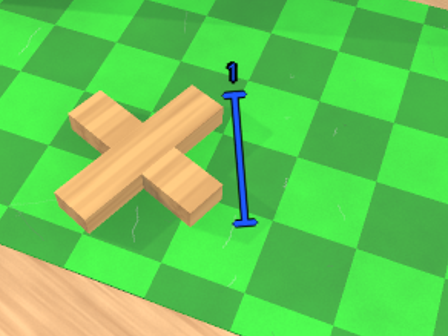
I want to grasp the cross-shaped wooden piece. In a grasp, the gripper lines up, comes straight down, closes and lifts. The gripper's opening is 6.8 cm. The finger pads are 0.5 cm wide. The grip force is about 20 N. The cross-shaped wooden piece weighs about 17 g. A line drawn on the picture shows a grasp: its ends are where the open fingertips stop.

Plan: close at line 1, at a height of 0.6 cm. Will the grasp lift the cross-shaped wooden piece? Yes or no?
No
